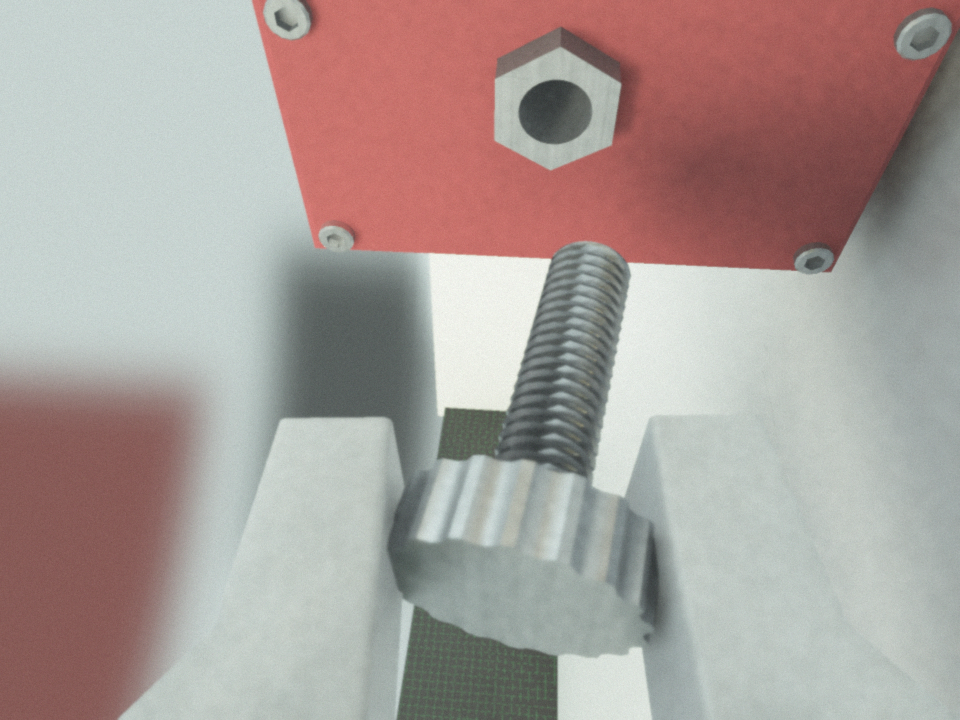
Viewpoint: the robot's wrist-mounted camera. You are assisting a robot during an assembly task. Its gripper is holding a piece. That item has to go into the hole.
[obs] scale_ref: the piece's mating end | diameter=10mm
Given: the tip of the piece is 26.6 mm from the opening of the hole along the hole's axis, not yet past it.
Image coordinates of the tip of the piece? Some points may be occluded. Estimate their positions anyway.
[589, 270]
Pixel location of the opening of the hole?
[555, 113]
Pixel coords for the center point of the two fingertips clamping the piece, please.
[517, 467]
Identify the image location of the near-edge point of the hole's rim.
[554, 79]
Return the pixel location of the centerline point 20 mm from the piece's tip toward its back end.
[557, 405]
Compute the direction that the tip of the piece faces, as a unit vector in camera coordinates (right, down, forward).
[0.25, -0.76, 0.59]
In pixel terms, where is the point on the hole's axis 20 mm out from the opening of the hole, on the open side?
[552, 208]
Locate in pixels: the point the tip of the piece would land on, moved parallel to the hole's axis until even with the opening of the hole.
[586, 136]
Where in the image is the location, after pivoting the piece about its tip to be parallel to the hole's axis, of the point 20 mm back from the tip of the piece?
[593, 409]
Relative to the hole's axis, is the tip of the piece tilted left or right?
right
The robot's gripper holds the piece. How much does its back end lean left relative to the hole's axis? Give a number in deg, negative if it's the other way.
10
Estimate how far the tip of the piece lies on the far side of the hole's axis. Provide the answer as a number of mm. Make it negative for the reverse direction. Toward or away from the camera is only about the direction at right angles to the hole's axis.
3.9
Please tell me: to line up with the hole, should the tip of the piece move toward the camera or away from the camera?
toward
